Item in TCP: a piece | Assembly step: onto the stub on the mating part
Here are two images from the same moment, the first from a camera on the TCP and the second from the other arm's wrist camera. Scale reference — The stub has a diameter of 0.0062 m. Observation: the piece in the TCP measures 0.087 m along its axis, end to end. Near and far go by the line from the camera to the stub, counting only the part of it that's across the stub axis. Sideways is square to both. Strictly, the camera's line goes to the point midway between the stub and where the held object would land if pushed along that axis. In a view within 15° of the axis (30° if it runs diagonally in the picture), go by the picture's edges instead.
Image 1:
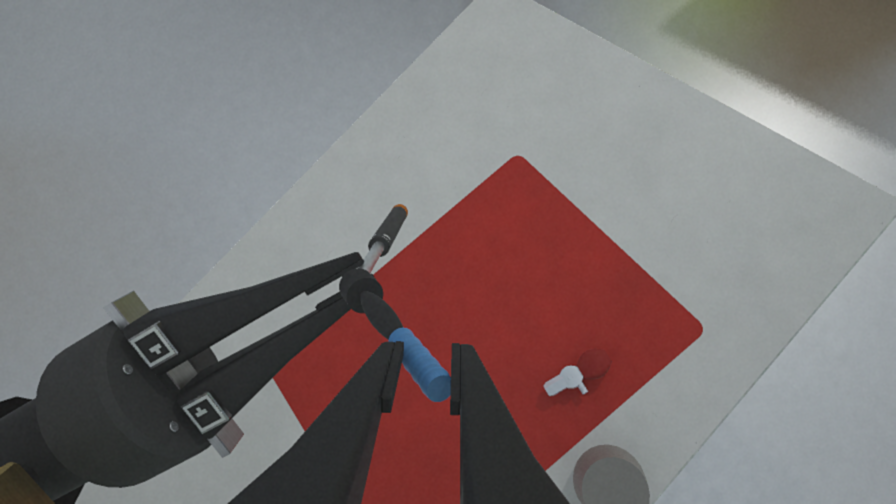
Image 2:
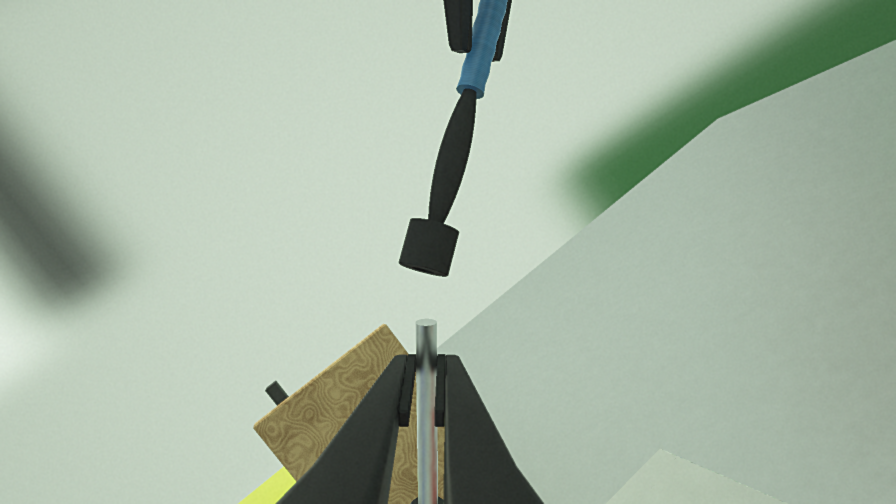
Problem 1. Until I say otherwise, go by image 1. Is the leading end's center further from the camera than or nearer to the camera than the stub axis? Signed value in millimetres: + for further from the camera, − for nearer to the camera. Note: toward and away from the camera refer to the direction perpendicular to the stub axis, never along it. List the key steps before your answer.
Image 1: leading end at [356, 285], stub at [359, 279]
Image 2: leading end at [423, 270], stub at [426, 322]
Let g be the gap along the axis, d the offset away from image 1's camera, and s the offset to the right in image 1
s ≈ 0.4 mm
In image 1 it looks 2.7 mm out along the axis: 0.34 g + 0.94 d = 2.7
In image 2 it looks 14.6 mm out along the axis: 0.94 g - 0.3 d + 0.14 s = 14.6
Solving: g = 14.7 mm, d = -2.4 mm
Answer: -2.4

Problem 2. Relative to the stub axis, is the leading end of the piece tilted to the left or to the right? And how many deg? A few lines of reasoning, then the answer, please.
Leading end at [356, 285]
50 mm back along its center line: [396, 333]
If it were straight, that would be at [327, 333]
The difference has a component of 59.2 px to the right
At about 3.12 px/mm, that's 59.2 / 3.12 = 19.0 mm
Its back end leans asin(19.0 / 50) = 22° that way, so its leading end points to the left
Answer: Left, 22 degrees
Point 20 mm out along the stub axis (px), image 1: [350, 293]
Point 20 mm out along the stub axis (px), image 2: [425, 253]
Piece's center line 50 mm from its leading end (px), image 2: [465, 108]
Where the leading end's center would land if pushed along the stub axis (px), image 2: [423, 319]
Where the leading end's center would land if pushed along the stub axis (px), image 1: [362, 274]
